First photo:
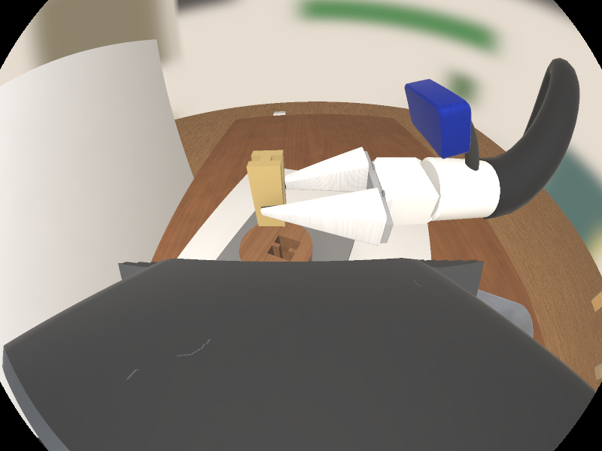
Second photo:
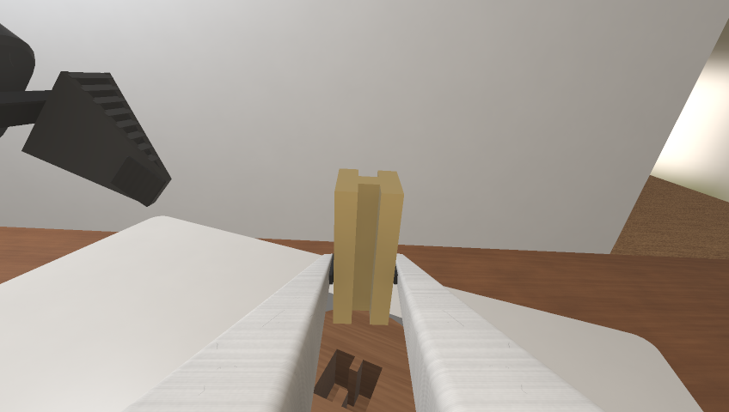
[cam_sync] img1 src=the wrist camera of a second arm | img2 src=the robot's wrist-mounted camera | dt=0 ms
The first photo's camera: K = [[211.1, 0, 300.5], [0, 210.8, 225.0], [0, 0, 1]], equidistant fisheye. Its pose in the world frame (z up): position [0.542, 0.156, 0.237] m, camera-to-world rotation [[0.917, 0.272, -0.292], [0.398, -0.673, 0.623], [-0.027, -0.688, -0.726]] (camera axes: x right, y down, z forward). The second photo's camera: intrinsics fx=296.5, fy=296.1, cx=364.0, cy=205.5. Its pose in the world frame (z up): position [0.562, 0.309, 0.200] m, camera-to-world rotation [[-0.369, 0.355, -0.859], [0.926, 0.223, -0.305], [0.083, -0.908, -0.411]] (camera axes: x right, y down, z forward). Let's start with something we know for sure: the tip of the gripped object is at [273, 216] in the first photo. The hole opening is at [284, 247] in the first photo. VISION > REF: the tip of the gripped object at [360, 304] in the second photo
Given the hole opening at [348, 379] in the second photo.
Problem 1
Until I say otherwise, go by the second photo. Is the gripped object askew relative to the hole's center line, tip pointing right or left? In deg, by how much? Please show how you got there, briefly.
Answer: Tip at [360, 304]
50 mm back along its center line: [366, 210]
If it were straight, that would be at [370, 209]
The difference has a component of 3.3 px left
At about 2.46 px/mm, that's 3.3 / 2.46 = 1.3 mm
Its top leans asin(1.3 / 50) = 1° that way, so its tip points right
Answer: 1° right
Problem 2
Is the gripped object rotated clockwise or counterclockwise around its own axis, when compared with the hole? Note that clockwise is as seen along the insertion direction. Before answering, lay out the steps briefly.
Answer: Across its tip, its midline runs from [335, 303] to [385, 304]
Matched to the hole, that would run from [337, 296] to [384, 312]
So it's rolled about 22° counterclockwise
Answer: counterclockwise
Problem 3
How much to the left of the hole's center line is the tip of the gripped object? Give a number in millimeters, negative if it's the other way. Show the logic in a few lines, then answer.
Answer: Tip at [360, 304], hole at [348, 379]
Gap along the axis ≈ 44.1 mm
Pushed straight in, it lands at [354, 367]
Its miss has a component of 4.2 px right
Scale that way ≈ 1.9 px/mm
Offset = 4.2 / 1.9 = 2.2 mm
Answer: -2.2
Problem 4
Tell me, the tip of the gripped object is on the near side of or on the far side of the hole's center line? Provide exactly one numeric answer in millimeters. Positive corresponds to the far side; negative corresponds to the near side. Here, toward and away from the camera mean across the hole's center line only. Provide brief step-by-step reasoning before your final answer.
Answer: The second photo: tip at [360, 304], hole at [348, 379]
The first photo: tip at [273, 216], hole at [284, 247]
Let g be the gap along the axis, d the offset away from the second photo's camera, and s the offset to the right in the second photo
s ≈ 2.2 mm
In the second photo it looks 31.3 mm out along the axis: 0.58 g + 0.82 d - 0.01 s = 31.3
In the first photo it looks -6.4 mm across the axis (right is positive): -0.97 d + 0.24 s = -6.4
Solving: g = 43.9 mm, d = 7.1 mm
Answer: 7.1
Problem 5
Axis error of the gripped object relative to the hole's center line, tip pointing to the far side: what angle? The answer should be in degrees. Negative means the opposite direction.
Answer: 2
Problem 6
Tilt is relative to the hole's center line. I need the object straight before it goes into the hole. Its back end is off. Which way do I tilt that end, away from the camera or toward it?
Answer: Away from the camera.
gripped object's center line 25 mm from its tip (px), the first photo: [270, 196]
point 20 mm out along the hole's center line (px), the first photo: [282, 235]
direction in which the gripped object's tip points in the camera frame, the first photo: [0.00, 0.67, 0.75]
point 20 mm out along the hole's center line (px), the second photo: [351, 352]
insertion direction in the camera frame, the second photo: [-0.08, 0.91, 0.41]
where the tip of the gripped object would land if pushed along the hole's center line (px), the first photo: [278, 245]
